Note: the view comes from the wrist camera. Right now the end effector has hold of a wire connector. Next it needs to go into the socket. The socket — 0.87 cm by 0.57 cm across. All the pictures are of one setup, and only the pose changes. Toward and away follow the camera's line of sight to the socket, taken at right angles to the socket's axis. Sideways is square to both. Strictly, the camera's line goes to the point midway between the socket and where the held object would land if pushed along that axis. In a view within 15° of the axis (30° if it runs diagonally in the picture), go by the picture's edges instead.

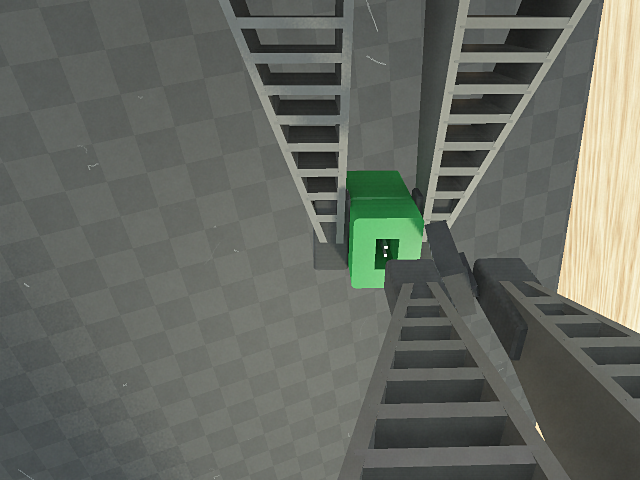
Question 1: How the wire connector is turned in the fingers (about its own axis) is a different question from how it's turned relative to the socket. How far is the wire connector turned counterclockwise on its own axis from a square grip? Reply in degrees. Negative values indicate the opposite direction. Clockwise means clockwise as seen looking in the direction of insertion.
17.9
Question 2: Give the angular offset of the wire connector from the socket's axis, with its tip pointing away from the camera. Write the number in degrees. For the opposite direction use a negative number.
5.1
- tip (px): (438, 236)
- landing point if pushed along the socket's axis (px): (435, 232)

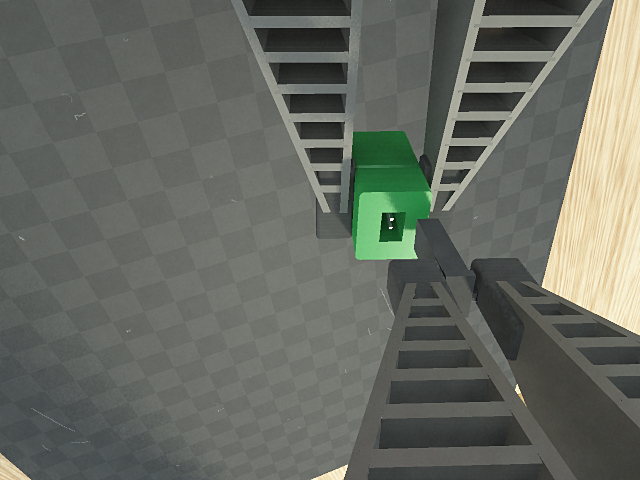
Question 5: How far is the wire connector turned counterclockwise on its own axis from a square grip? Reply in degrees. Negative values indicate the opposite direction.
0.0
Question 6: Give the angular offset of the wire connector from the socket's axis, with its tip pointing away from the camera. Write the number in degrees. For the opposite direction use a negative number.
8.5
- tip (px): (425, 233)
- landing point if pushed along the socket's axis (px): (423, 227)
